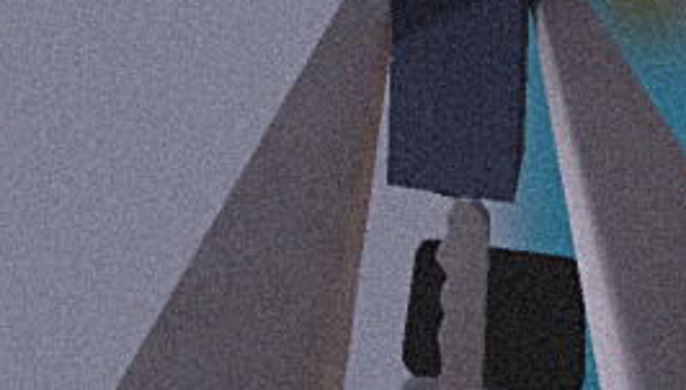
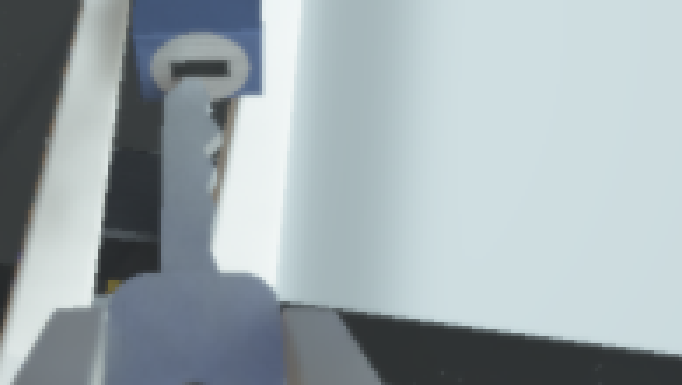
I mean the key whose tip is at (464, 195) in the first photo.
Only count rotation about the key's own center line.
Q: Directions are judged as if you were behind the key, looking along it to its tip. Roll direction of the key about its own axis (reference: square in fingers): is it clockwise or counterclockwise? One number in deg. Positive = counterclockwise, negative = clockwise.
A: 3.4

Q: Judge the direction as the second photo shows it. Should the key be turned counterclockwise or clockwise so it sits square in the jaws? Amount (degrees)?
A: Clockwise, 3.4°
